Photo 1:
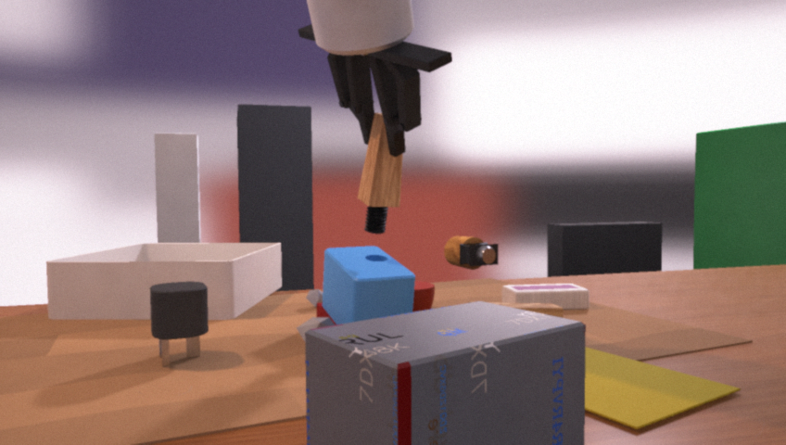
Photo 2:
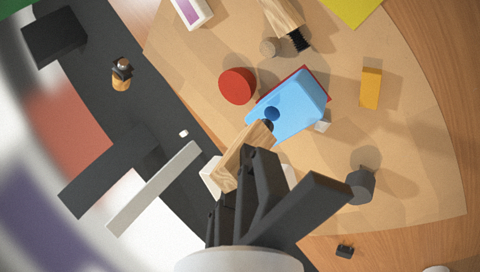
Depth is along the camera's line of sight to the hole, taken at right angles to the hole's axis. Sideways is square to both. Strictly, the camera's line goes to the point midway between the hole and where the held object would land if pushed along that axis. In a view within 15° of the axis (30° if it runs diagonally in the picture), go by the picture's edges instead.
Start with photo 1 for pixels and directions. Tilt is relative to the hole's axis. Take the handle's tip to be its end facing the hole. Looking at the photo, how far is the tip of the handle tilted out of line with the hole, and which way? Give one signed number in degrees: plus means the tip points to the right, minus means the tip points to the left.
-4°
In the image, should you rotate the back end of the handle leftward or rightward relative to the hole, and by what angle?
Leftward, 4°
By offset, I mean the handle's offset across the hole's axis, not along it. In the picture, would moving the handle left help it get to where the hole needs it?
No
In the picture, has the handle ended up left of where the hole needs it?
Yes
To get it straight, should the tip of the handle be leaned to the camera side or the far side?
Lean it 2° to the camera side.
